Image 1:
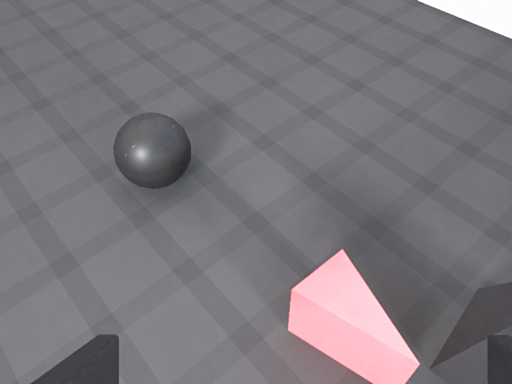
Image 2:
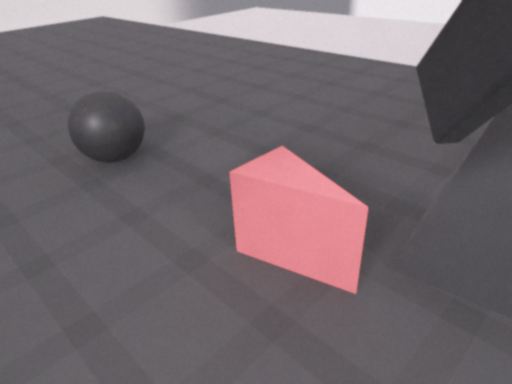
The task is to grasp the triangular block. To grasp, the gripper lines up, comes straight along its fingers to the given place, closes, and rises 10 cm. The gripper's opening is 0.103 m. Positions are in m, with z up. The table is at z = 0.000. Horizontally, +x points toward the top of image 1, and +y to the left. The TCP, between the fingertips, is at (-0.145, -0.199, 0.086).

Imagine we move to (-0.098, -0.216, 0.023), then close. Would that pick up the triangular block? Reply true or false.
true

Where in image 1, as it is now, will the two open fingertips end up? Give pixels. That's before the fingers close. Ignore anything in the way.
(213, 313) and (437, 313)
